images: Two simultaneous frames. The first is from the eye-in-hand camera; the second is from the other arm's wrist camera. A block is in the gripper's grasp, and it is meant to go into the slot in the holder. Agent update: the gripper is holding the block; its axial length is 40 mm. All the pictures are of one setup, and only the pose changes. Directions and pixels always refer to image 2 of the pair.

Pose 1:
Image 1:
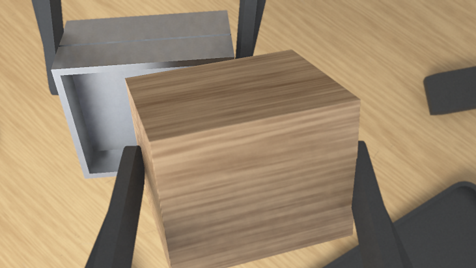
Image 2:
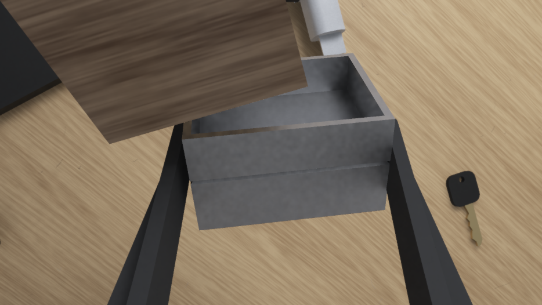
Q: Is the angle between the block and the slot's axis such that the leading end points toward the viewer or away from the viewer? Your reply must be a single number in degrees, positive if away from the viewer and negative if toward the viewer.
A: 13

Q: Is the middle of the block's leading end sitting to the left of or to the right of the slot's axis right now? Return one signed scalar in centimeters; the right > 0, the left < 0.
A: -2.0

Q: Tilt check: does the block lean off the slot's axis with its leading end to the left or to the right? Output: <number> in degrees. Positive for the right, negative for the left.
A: 13

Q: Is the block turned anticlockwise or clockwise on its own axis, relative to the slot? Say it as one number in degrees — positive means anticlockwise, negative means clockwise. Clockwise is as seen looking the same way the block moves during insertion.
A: 0
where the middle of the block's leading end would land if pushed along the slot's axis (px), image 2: [209, 106]

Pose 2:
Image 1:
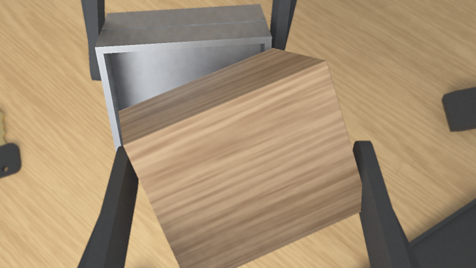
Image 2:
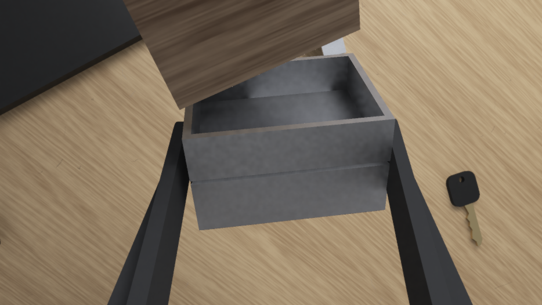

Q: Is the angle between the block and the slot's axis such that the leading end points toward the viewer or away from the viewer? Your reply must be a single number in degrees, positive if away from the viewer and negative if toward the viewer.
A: 19

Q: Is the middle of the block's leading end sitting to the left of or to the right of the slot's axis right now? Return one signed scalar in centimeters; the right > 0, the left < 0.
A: -0.9

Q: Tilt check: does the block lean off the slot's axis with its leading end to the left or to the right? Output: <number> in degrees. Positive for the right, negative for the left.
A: 9

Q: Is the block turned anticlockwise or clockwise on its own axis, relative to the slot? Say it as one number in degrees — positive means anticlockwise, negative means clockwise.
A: 15
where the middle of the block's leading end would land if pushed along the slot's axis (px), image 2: [249, 89]

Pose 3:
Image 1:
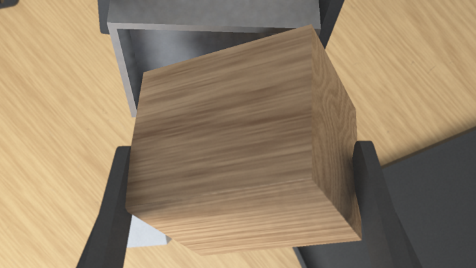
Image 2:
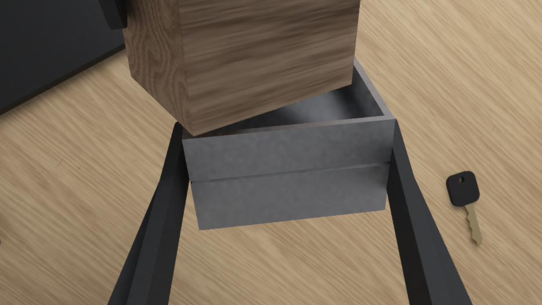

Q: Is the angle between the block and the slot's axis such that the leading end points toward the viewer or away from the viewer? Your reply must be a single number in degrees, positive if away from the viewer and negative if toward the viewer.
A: 0

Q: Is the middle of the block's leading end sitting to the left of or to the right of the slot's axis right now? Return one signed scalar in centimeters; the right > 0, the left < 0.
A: -1.1

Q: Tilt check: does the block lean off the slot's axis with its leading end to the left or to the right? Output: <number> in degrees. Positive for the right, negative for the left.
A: -3

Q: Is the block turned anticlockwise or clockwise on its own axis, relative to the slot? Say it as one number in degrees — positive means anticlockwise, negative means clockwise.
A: 29
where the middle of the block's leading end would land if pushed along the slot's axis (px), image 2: [241, 93]

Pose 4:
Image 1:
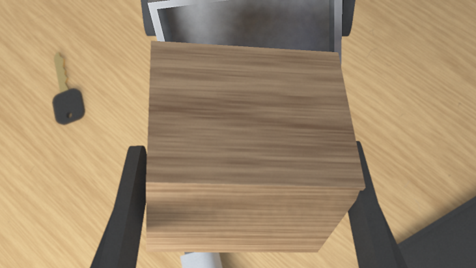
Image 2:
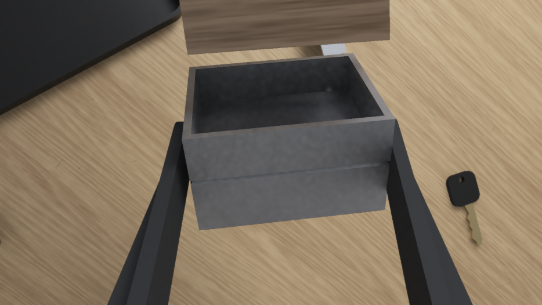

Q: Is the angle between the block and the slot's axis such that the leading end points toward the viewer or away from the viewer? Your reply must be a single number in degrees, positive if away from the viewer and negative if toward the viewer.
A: -16

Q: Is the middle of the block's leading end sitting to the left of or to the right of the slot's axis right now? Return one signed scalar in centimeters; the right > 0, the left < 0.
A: 0.5

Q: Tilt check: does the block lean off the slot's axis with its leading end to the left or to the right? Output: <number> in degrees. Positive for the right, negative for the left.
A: 3

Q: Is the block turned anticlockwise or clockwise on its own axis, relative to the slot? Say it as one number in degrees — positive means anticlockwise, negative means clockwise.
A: -15
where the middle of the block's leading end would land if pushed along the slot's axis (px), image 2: [296, 85]
